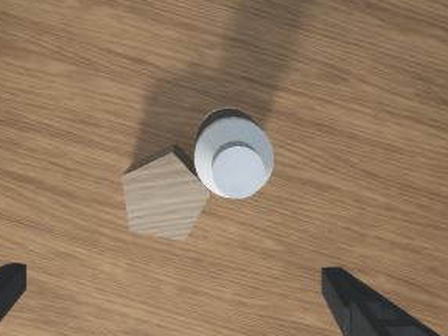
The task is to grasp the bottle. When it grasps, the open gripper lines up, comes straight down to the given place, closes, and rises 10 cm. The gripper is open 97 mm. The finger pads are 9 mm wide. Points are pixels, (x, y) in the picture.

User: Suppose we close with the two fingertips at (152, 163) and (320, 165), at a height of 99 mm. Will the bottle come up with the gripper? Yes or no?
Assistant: Yes
